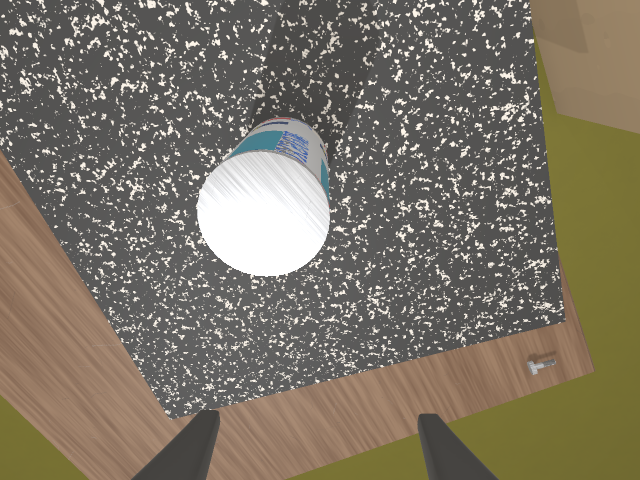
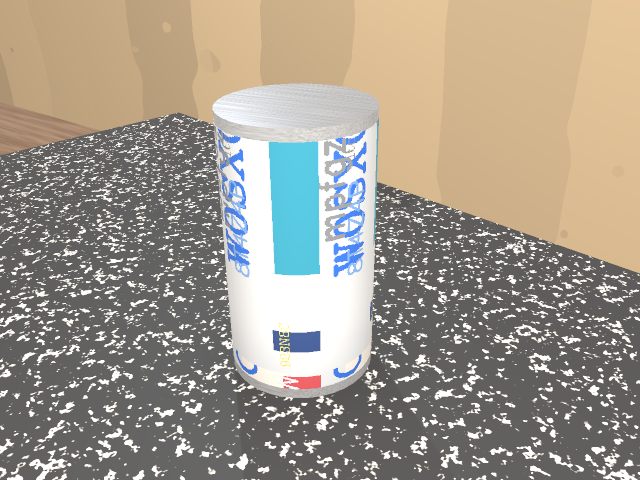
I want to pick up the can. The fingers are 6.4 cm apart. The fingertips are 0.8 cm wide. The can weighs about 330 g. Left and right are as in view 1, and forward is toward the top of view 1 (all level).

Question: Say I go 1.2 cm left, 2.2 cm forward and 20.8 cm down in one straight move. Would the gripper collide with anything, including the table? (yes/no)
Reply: yes
